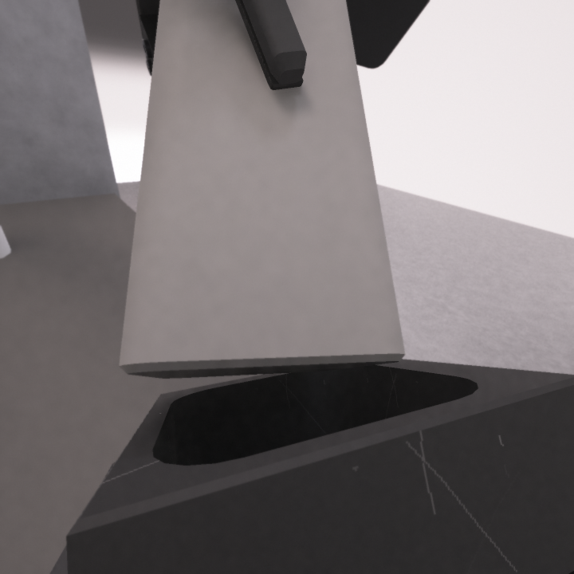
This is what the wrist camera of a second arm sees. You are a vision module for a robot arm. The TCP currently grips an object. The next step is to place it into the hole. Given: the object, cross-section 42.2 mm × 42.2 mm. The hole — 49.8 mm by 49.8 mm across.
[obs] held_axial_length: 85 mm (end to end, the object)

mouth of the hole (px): [298, 391]
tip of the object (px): [260, 371]
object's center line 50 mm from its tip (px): [255, 159]
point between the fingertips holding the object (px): [259, 159]
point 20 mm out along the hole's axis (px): [283, 292]
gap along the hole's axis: 5.1 mm
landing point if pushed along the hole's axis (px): [264, 398]
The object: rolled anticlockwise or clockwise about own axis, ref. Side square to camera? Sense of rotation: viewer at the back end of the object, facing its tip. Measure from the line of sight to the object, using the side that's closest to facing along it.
anticlockwise
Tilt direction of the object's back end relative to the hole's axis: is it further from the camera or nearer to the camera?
further
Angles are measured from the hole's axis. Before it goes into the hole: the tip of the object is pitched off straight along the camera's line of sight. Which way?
Toward the lens
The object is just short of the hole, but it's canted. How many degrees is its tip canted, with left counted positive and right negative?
+6°
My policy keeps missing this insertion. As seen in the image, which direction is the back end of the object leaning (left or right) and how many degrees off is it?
Right, 6 degrees
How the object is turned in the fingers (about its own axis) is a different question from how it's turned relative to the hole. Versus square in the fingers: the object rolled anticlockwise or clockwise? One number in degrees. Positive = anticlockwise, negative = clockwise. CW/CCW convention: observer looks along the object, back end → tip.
-3
